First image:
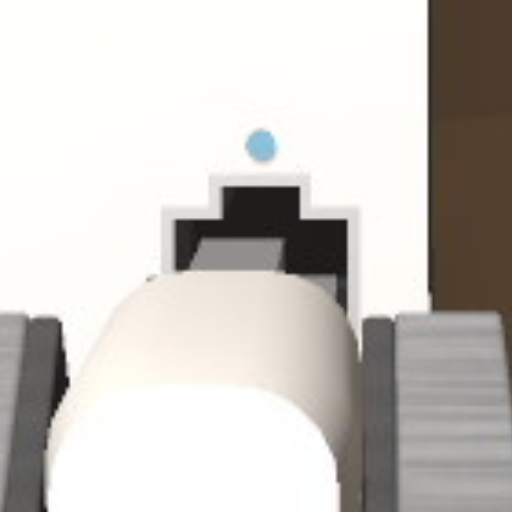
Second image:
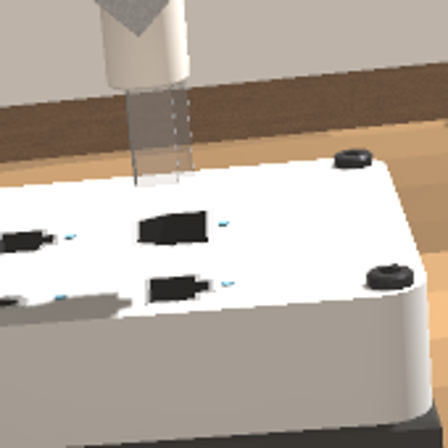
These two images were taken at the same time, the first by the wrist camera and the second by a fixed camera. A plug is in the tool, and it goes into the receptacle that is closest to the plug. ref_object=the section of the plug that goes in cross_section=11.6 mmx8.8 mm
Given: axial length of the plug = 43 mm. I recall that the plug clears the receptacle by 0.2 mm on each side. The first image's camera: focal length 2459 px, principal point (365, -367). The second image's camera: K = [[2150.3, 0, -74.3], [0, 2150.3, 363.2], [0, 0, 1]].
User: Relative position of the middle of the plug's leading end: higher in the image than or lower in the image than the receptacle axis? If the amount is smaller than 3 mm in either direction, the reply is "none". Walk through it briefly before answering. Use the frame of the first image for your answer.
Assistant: Leading end at (242, 330), receptacle at (260, 270)
Gap along the axis ≈ 18.0 mm
Pushed straight in, it lands at (259, 282)
Its miss has a component of 12.2 px down in the image
Scale that way ≈ 14.84 px/mm
Offset = 12.2 / 14.84 = 0.8 mm
Answer: none
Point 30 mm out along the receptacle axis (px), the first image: (229, 354)
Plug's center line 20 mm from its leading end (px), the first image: (223, 399)
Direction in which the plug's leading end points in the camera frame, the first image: [0.00, 0.10, 1.00]
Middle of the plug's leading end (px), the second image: (157, 176)
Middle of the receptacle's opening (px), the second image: (172, 289)
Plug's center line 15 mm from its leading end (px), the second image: (148, 79)
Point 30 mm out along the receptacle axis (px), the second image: (155, 97)
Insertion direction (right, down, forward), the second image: [0.12, 0.94, 0.32]
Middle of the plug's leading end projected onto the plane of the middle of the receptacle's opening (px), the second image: (166, 289)
